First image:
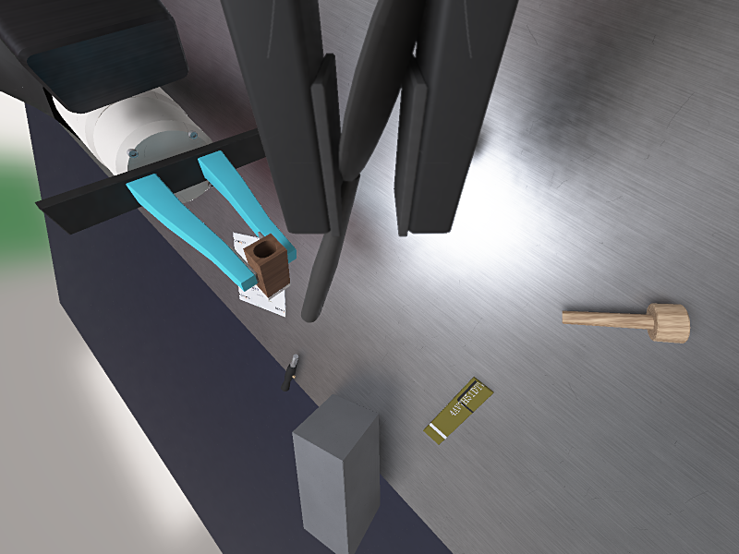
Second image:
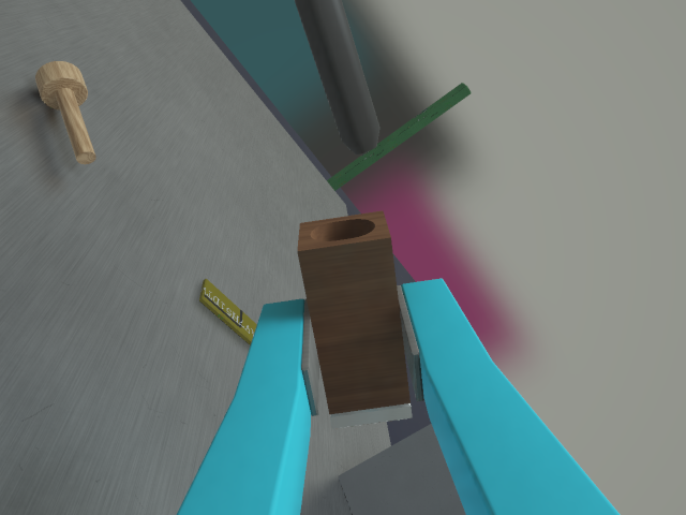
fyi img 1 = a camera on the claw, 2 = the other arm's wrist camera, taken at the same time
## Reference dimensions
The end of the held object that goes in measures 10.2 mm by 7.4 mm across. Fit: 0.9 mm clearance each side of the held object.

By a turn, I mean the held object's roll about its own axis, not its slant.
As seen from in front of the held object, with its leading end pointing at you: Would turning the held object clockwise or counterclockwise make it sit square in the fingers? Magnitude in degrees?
Clockwise, 22.0°
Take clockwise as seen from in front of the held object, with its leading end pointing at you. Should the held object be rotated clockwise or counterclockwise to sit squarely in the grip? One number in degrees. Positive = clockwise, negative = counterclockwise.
22.0
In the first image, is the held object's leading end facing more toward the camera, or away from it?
Away
